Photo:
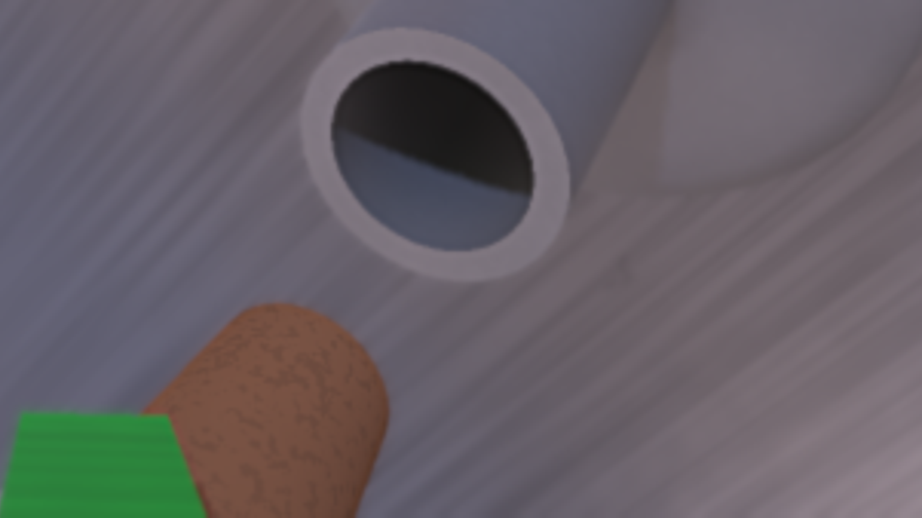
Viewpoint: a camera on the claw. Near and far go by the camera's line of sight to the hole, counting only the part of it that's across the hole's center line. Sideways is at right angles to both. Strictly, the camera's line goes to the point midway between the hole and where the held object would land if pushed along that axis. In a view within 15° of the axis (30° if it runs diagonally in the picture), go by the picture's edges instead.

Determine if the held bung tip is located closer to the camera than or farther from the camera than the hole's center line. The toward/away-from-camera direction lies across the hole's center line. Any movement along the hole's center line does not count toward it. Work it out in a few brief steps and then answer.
Tip at (300, 387), hole at (429, 156)
Gap along the axis ≈ 21.6 mm
Pushed straight in, it lands at (434, 180)
Its miss has a component of 16.4 px farther from the camera
Scale that way ≈ 12.77 px/mm
Offset = 16.4 / 12.77 = 1.3 mm
So: farther

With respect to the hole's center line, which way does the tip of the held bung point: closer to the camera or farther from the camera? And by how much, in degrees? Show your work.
If it were straight, the held bung would be seen about 44° from end-on
It's seen about 41° from end-on
Its back end leans 44 - 41 = 3° closer to the camera, so its tip points farther from the camera
So: 3° farther
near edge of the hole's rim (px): (477, 83)
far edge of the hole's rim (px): (384, 226)
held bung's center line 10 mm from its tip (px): (225, 506)
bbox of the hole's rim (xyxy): [331, 60, 533, 251]
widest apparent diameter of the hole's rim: 221 px
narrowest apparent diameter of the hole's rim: 170 px
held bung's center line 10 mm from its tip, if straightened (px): (219, 513)
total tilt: 3°
